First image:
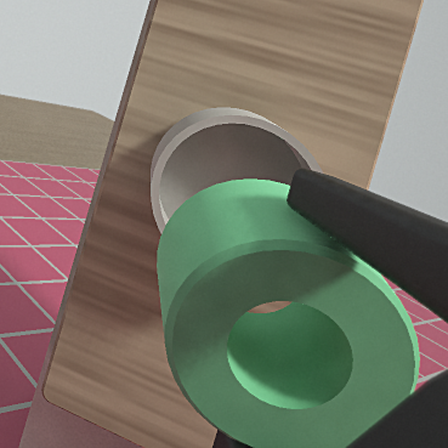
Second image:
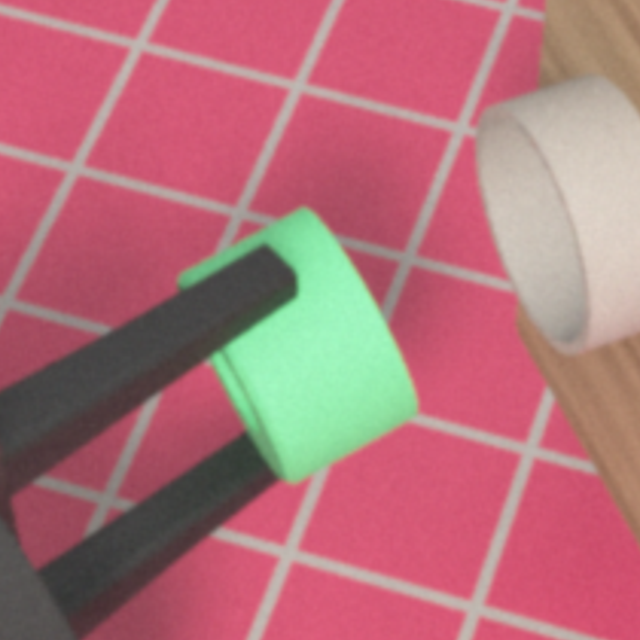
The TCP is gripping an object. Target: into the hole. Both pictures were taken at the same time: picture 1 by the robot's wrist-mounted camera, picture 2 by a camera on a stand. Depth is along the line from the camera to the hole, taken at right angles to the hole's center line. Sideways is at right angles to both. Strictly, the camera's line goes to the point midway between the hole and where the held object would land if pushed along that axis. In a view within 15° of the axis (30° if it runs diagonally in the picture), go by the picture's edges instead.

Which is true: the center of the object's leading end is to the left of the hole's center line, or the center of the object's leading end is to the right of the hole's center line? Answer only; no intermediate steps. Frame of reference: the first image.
left
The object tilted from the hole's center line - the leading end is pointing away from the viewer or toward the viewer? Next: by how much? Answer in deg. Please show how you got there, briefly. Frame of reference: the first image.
If it were straight, the object would be seen about 22° from end-on
It's seen about 33° from end-on
Its back end leans 33 - 22 = 11° away from the viewer, so its leading end points toward the viewer
Final answer: toward, 11°
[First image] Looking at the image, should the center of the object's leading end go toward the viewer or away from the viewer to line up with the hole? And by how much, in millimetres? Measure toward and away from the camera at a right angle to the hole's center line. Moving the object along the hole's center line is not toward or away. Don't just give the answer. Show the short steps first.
The first image: leading end at (255, 269), hole at (237, 200)
The second image: leading end at (358, 312), hole at (531, 230)
Let g be the gap along the axis, d the offset away from the first image's camera, and s the offset to the right in the first image
s ≈ -3.4 mm
In the first image it looks 11.2 mm out along the axis: 0.28 g + 0.96 d + 0.04 s = 11.2
In the second image it looks 27.0 mm out along the axis: 0.95 g + 0.07 d - 0.3 s = 27.0
Solving: g = 27.1 mm, d = 3.9 mm
Final answer: toward, 3.9 mm
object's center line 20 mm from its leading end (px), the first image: (287, 351)
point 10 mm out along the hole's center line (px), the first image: (245, 213)
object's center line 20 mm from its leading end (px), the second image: (235, 379)
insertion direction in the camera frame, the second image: [0.92, -0.30, 0.26]
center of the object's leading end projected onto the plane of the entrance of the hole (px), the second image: (529, 253)
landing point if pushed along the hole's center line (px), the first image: (232, 222)
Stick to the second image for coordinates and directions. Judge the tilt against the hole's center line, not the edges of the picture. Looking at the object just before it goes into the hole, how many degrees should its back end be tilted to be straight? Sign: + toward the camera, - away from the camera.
+6°
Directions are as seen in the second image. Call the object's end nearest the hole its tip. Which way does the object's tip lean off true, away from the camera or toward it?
Toward
